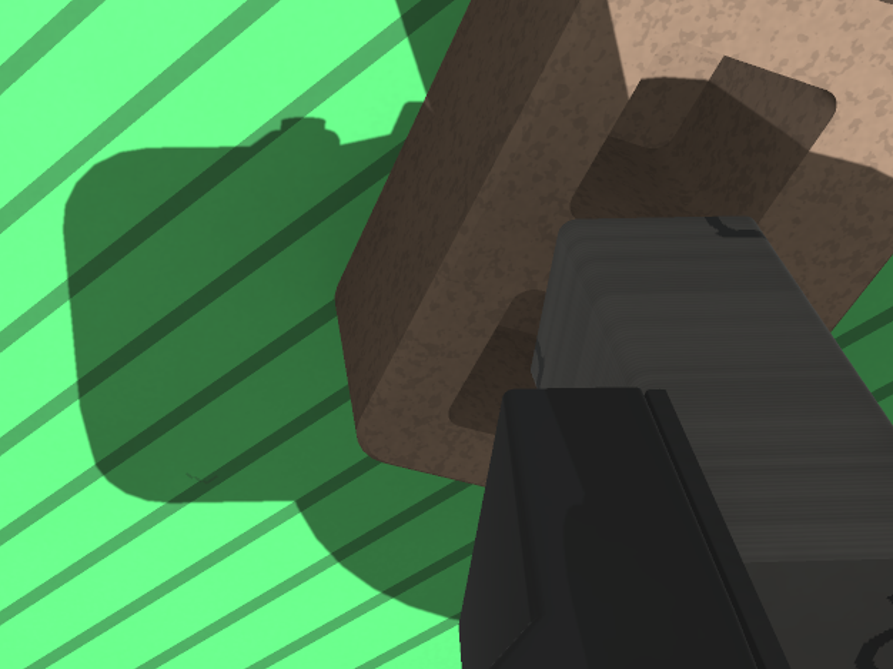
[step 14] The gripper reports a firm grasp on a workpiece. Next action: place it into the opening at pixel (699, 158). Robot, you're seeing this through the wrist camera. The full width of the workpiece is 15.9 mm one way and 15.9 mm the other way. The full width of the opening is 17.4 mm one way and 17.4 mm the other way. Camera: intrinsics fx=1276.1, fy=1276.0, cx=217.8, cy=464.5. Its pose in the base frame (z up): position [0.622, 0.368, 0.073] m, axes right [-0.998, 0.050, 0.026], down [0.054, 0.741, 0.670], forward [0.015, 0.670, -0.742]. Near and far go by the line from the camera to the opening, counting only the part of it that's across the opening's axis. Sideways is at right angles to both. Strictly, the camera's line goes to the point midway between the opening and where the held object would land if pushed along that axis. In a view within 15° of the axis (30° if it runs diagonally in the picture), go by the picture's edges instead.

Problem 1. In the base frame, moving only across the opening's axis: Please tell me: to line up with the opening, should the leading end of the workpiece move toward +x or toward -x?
-x
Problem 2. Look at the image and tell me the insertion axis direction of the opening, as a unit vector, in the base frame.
[0.00, 0.00, -1.00]
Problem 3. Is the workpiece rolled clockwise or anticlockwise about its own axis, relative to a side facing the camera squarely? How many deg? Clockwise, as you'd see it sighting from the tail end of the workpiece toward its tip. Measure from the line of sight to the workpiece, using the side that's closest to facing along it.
Clockwise, 32 degrees
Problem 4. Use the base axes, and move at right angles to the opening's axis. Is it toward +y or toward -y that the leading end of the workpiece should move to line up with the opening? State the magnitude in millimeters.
-y, 6.6 mm
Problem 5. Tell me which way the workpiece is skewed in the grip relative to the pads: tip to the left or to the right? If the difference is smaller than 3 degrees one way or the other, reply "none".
none
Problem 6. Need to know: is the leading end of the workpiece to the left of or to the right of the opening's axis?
Left
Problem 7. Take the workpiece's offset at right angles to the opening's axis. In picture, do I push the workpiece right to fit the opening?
Yes
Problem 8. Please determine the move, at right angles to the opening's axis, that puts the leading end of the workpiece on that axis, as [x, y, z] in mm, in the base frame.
[-7.2, -6.6, 0.0]
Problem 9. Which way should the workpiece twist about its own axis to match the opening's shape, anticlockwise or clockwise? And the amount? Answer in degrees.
Clockwise, 18 degrees
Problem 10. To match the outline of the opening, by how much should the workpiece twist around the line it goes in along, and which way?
Clockwise, 18°.
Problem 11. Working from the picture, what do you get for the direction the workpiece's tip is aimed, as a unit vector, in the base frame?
[0.01, 0.01, -1.00]
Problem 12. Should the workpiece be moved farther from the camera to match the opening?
No
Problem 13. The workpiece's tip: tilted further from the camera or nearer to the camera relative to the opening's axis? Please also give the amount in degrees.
0 degrees
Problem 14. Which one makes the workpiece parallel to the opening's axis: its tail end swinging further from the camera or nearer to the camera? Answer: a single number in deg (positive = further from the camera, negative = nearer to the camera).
0
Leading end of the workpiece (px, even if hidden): [636, 296]
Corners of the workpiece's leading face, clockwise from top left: [565, 222], [745, 218], [700, 364], [536, 368]
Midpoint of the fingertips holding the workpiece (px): [742, 516]
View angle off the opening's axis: 35 degrees
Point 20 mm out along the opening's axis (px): [781, 289]
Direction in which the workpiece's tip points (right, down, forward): [-0.03, -0.66, 0.75]
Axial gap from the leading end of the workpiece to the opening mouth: 10.7 mm
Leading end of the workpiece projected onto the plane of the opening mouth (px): [604, 228]
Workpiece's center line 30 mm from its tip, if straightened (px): [758, 556]
